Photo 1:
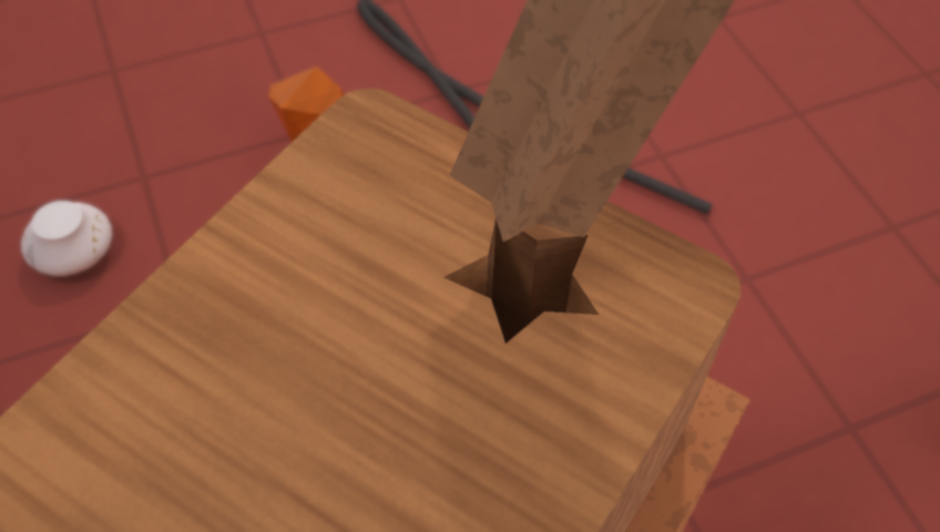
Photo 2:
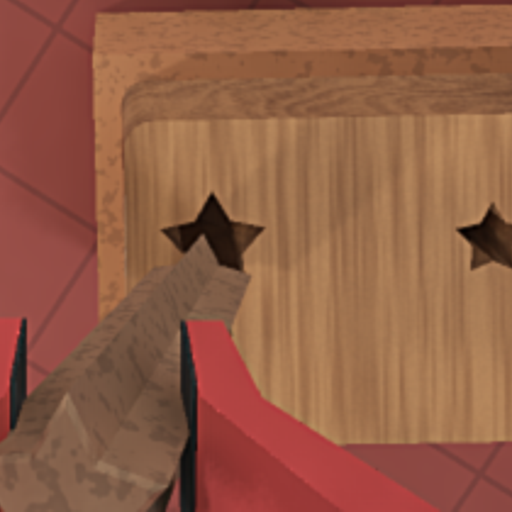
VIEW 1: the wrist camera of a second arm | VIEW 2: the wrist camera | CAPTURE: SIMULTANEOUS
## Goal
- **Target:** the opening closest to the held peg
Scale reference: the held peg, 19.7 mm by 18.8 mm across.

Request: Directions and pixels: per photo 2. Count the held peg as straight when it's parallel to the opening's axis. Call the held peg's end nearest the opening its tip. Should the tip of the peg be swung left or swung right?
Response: It should be swung left.
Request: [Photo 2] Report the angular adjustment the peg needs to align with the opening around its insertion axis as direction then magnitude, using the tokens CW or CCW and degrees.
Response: CCW 1.8
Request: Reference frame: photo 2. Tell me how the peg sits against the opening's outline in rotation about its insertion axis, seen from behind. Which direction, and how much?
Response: Clockwise, 1.8 degrees
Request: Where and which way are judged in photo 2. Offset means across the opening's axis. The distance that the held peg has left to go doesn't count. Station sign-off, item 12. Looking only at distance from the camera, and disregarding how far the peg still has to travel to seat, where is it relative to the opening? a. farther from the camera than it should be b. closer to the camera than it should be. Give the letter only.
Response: a
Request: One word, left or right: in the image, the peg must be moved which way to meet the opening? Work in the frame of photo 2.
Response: right
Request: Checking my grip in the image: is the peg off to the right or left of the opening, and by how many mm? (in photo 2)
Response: Left, 4.3 mm
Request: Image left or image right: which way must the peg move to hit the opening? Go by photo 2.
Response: Image right
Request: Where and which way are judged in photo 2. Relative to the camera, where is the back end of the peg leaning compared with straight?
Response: Toward the camera
